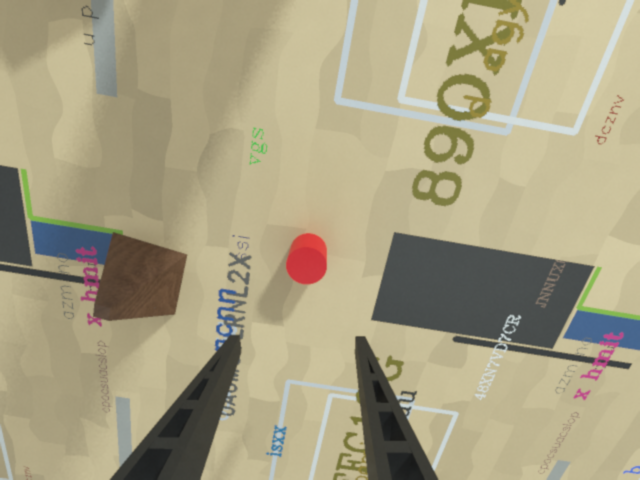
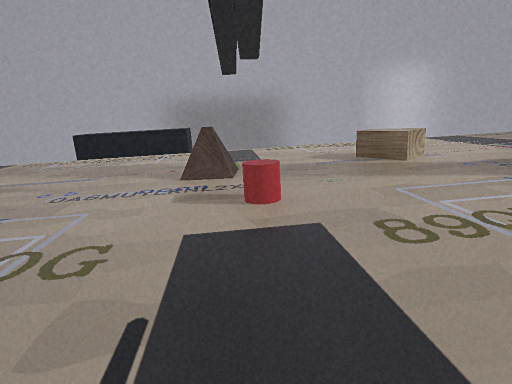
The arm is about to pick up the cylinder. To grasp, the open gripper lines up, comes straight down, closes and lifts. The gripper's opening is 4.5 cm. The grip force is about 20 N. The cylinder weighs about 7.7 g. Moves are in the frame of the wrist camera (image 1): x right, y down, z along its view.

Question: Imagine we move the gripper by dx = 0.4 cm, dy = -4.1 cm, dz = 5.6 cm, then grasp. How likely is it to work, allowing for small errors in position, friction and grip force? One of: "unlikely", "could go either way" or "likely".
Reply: could go either way

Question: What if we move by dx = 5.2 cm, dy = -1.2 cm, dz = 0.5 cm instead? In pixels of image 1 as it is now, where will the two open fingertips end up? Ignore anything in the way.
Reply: (369, 309) and (479, 310)

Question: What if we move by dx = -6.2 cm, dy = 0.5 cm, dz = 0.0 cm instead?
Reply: (84, 356) and (197, 357)
